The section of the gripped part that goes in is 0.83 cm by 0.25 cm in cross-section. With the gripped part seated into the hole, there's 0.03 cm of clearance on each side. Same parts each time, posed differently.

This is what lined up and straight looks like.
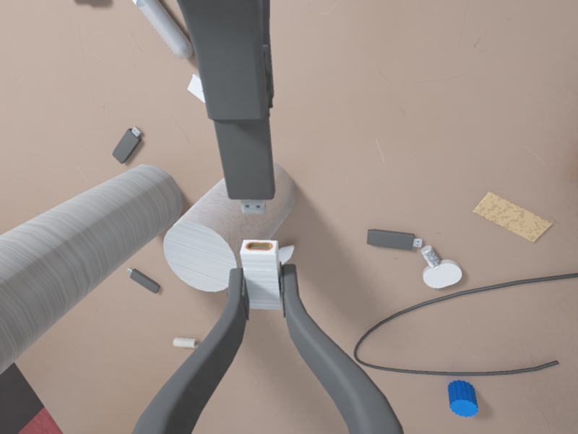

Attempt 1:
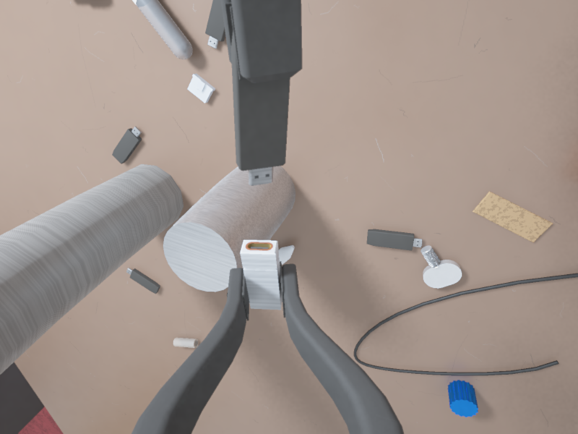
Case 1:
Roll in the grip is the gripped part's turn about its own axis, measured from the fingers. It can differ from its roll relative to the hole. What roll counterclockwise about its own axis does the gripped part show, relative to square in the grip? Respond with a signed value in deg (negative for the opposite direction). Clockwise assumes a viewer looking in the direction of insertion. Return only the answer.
0

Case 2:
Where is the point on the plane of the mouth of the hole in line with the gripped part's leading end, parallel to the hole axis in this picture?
(267, 239)

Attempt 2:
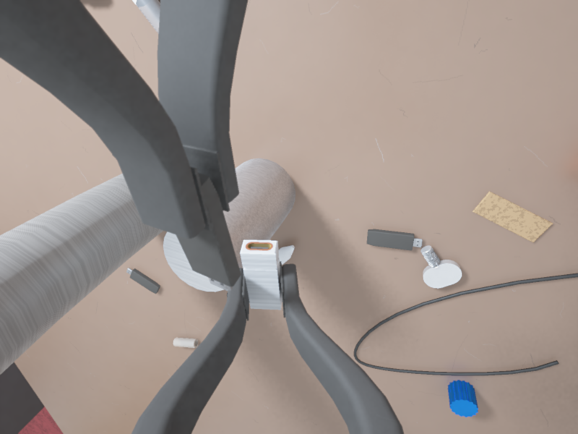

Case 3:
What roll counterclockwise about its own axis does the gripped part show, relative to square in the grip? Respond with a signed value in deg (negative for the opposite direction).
0

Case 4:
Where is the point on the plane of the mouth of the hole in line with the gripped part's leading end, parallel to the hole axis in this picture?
(222, 289)
